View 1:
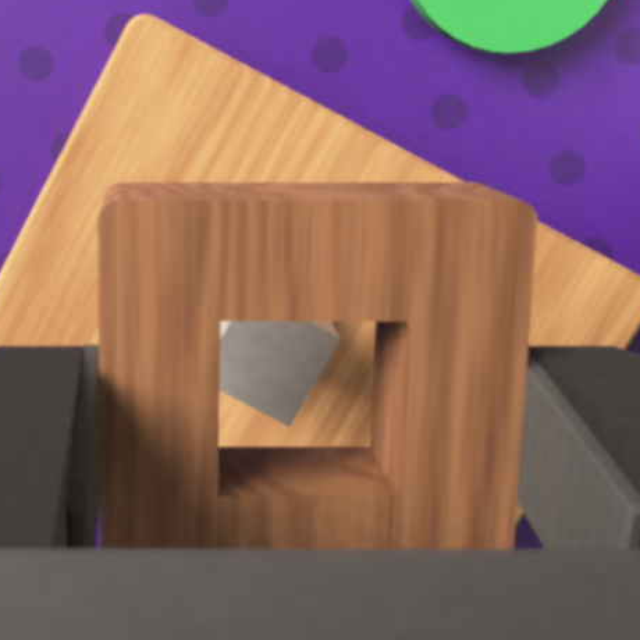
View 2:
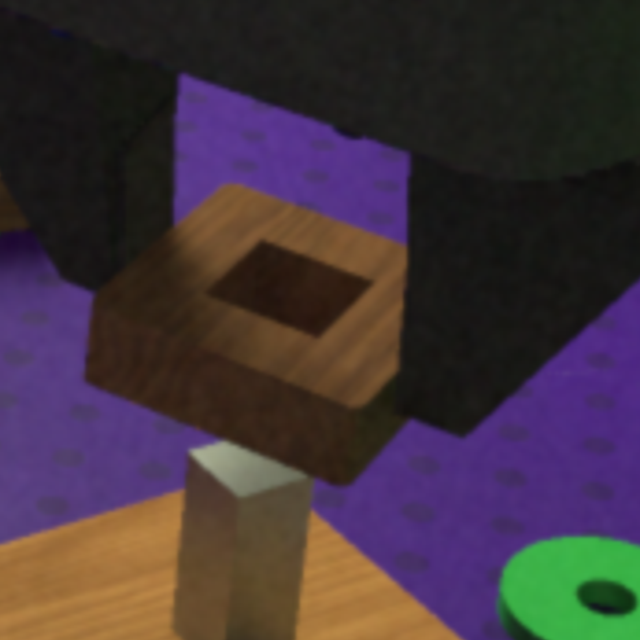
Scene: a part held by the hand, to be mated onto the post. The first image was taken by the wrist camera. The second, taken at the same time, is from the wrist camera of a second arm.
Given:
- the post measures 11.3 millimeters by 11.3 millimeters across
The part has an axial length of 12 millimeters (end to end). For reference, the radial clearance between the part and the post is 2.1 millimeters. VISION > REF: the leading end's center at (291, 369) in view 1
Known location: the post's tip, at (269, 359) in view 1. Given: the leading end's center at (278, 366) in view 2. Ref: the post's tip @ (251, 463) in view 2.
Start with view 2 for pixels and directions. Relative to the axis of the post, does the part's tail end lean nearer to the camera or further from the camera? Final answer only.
nearer
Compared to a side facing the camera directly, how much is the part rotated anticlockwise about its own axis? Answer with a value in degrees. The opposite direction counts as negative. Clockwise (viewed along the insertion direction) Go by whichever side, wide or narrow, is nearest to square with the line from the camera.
-22
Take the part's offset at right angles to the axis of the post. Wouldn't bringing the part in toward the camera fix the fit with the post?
Yes
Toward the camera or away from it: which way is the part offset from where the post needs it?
Away
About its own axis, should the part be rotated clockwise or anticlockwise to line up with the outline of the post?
clockwise
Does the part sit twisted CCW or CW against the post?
It sits twisted 28° CCW.
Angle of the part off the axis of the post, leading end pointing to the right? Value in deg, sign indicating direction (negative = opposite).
-2
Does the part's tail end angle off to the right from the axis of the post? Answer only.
yes
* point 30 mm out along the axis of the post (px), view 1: (296, 454)
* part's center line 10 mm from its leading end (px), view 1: (308, 404)
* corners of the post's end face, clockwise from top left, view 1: (248, 289), (340, 338), (289, 427), (198, 379)
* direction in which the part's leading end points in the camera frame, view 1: [0.00, -0.19, 0.98]
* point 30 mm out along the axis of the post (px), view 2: (273, 252)
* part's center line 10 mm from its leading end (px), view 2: (288, 298)
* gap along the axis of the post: 13.2 mm
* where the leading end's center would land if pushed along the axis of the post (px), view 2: (268, 457)
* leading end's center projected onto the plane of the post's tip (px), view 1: (280, 336)
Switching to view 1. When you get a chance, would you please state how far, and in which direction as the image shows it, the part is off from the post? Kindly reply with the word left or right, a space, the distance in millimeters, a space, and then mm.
right 1.2 mm
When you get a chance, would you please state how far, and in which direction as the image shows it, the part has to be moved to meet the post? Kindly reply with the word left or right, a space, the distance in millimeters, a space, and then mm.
left 1.2 mm
